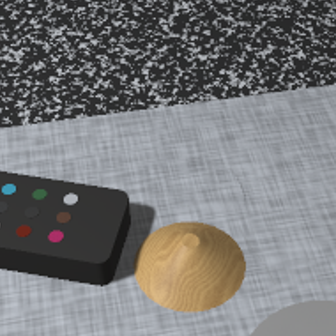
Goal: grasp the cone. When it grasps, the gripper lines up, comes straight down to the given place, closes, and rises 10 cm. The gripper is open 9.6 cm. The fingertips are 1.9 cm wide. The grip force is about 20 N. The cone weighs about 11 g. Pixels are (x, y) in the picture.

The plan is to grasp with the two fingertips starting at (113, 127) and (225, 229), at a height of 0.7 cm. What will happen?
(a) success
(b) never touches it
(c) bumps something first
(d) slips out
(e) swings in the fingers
c
